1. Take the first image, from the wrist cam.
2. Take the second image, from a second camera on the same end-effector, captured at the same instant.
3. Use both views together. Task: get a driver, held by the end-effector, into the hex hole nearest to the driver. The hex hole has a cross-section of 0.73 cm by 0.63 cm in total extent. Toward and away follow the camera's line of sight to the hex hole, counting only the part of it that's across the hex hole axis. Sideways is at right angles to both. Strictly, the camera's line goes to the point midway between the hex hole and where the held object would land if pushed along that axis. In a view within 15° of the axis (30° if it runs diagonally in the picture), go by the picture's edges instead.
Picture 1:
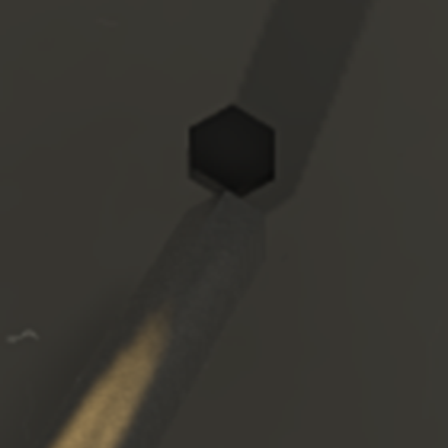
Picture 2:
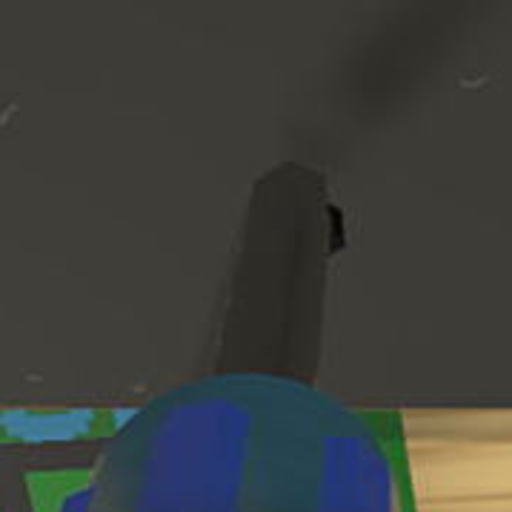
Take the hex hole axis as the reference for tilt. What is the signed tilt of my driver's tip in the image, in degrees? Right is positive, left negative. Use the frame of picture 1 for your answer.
11°
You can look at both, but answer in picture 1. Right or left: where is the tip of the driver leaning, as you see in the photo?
right
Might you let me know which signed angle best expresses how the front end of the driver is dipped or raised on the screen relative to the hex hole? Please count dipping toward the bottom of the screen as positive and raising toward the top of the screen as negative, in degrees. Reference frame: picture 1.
-13°
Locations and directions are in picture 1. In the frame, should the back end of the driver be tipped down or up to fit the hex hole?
up
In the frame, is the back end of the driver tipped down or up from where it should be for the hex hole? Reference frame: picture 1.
down
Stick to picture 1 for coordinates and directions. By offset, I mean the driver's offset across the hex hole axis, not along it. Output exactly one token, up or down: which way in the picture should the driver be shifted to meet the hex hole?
up
